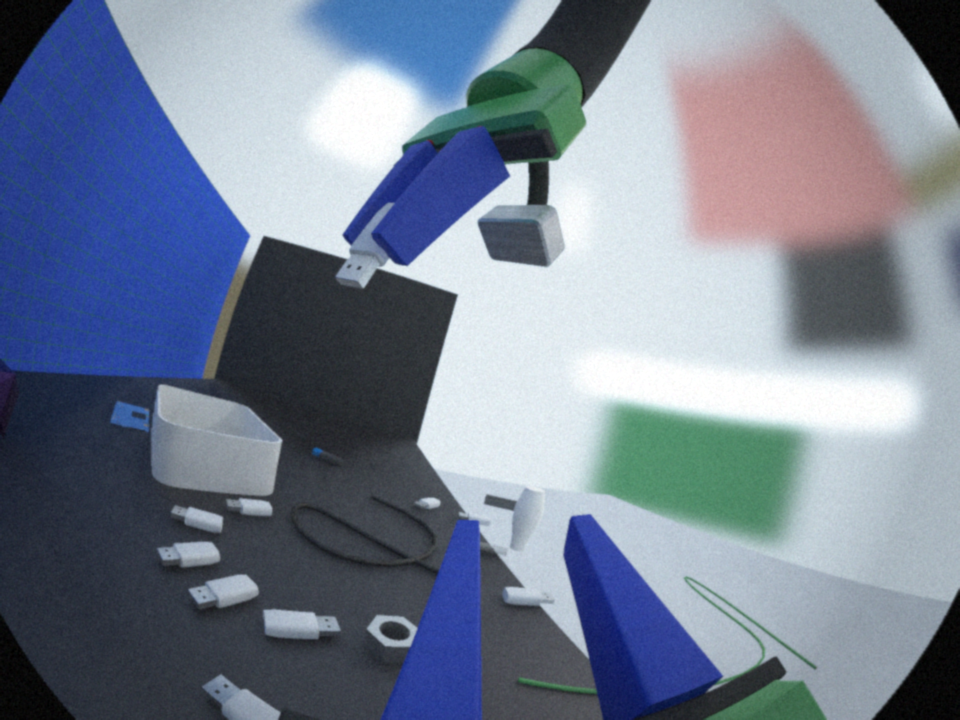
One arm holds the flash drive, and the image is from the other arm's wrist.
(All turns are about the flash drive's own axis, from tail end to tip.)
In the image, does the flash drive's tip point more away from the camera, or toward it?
Toward
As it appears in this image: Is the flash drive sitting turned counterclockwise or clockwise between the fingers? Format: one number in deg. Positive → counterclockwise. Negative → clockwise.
-17
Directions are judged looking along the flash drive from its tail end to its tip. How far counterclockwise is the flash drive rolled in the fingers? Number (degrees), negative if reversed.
17
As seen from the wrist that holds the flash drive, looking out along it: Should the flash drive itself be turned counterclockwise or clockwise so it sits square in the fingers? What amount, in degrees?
17° clockwise
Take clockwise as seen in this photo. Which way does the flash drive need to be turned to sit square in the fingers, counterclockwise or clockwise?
Counterclockwise
